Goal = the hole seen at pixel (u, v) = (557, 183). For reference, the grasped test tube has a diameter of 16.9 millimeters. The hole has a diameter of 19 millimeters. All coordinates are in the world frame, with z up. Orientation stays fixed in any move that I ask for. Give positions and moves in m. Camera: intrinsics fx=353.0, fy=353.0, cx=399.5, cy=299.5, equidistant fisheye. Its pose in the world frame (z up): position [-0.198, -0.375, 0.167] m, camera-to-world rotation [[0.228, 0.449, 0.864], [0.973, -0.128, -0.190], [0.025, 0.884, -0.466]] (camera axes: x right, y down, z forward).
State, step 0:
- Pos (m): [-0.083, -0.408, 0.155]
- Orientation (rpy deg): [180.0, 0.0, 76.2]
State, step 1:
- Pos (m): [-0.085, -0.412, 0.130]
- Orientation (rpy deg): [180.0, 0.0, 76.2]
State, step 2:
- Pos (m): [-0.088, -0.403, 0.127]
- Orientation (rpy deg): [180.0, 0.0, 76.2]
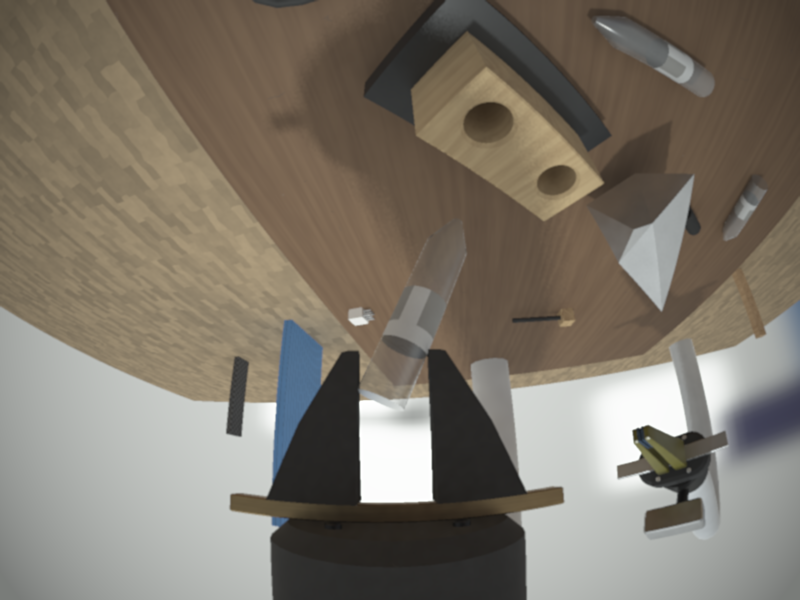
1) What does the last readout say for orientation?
[180.0, 0.0, 76.2]
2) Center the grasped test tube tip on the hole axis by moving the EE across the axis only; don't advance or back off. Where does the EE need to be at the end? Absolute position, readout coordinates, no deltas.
[-0.093, -0.356, 0.127]
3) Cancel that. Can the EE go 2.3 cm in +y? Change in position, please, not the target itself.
[0.000, 0.023, 0.000]
